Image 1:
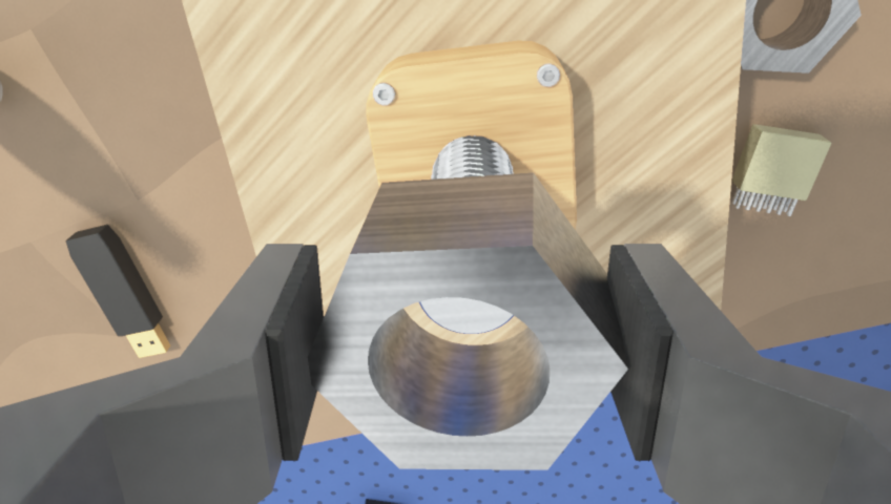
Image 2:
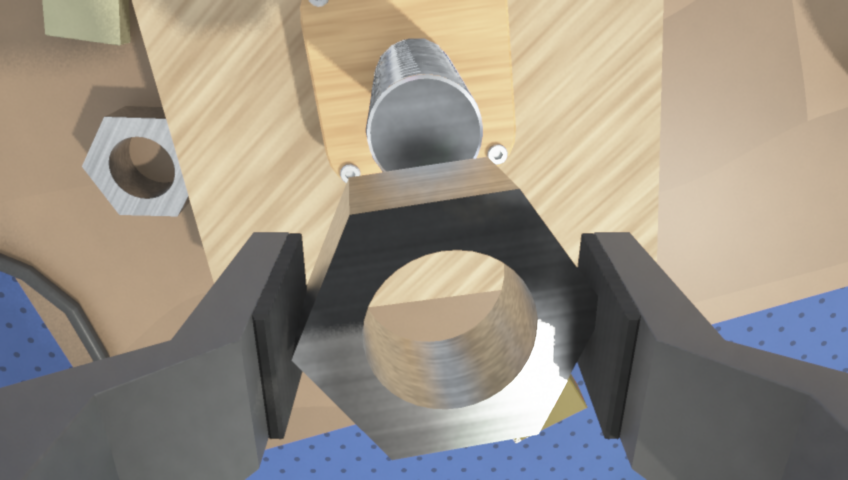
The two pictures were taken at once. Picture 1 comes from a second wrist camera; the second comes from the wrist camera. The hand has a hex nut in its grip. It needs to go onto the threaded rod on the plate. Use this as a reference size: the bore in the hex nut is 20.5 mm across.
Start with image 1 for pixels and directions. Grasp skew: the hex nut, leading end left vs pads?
no

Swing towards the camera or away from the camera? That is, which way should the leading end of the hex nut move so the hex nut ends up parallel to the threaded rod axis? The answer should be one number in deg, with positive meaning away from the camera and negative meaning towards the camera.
+4

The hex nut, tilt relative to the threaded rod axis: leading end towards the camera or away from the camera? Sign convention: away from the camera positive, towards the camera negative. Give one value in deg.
-4

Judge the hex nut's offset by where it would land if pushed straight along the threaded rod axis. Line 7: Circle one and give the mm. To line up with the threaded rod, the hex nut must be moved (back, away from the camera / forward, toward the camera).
Back, away from the camera, 14.7 mm

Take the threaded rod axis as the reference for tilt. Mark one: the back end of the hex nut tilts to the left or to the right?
left

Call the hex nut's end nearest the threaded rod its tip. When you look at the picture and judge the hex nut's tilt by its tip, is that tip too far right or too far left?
The tip is too far right.
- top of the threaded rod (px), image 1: (470, 290)
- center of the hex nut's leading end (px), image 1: (470, 285)
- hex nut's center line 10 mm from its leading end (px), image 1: (463, 332)
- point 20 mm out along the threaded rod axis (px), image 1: (468, 361)
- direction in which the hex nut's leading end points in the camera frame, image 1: [0.11, -0.53, 0.84]
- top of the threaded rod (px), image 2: (425, 134)
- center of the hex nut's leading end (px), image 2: (432, 276)
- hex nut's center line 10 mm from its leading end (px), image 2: (443, 307)
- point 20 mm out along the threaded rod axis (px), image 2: (432, 170)
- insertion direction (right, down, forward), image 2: [-0.04, -0.40, 0.92]
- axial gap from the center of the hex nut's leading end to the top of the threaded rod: 22.8 mm
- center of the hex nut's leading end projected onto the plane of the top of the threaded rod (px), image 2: (425, 217)
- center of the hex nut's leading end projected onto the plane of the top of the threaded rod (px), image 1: (471, 213)

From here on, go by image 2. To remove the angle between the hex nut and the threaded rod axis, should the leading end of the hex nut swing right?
yes

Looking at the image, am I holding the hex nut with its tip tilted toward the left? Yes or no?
Yes
